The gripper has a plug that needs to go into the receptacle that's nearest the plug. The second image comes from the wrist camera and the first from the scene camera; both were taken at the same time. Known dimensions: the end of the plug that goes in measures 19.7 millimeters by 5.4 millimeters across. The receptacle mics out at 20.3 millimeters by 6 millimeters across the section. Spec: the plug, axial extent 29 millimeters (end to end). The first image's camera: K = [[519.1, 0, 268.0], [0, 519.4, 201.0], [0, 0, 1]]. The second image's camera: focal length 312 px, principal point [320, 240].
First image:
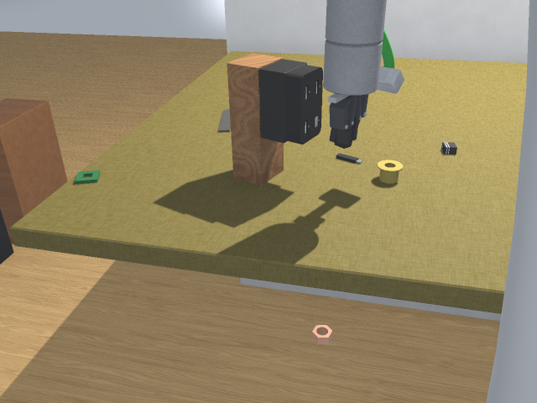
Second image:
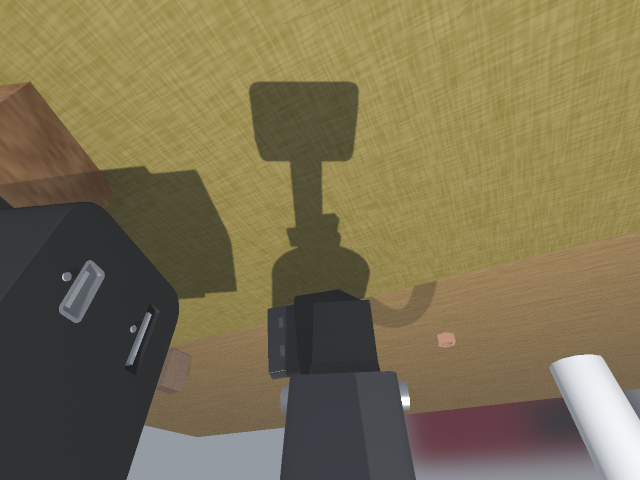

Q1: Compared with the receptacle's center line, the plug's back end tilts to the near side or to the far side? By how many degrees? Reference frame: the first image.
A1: 1° to the far side

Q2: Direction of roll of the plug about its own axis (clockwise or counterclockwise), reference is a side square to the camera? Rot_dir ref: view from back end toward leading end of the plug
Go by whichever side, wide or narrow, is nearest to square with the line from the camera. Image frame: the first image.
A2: Counterclockwise

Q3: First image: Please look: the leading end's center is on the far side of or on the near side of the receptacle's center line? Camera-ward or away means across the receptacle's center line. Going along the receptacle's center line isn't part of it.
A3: Near side

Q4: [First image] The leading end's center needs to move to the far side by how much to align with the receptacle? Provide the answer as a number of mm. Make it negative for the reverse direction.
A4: 3.9

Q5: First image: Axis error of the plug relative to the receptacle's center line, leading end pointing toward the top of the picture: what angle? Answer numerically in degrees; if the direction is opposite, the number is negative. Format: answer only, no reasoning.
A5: 8

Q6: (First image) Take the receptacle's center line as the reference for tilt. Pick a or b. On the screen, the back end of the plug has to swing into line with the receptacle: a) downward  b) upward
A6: b

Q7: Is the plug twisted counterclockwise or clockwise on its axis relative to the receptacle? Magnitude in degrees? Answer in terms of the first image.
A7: 1° clockwise
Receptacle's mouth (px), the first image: [306, 127]
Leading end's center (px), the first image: [331, 132]
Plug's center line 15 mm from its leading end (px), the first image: [341, 136]
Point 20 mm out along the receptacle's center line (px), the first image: [319, 130]
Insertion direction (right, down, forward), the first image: [-0.83, -0.26, 0.49]
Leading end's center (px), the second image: [269, 342]
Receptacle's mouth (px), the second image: [143, 337]
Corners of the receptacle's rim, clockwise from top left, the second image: [150, 302], [159, 311], [136, 375], [123, 368]
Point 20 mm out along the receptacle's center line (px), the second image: [207, 333]
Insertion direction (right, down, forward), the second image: [-0.99, 0.08, 0.08]
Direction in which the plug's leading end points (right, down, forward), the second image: [-0.99, 0.15, -0.03]
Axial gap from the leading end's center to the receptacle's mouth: 38.0 mm
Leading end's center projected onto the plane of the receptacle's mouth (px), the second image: [146, 348]
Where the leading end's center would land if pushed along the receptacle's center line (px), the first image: [305, 127]

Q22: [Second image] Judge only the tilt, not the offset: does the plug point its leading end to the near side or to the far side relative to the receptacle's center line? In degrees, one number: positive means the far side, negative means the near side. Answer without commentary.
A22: -5

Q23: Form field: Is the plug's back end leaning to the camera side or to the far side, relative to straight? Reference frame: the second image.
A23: The back end leans 5° to the far side.
